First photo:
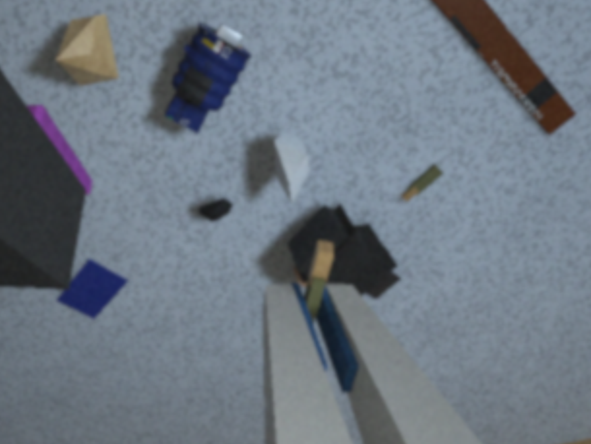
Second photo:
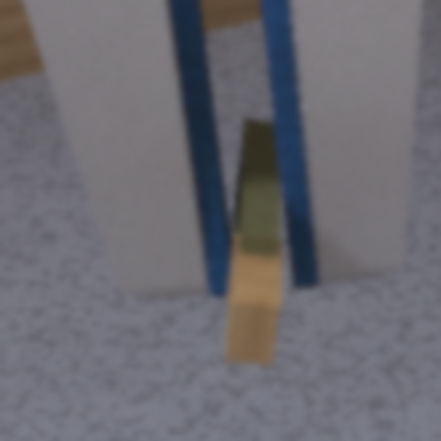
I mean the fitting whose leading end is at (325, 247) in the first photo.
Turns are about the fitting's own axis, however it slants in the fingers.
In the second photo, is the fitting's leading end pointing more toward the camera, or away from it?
toward

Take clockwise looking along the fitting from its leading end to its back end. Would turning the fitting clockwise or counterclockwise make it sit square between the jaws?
counterclockwise

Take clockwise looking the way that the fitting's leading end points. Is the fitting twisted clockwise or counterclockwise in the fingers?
counterclockwise
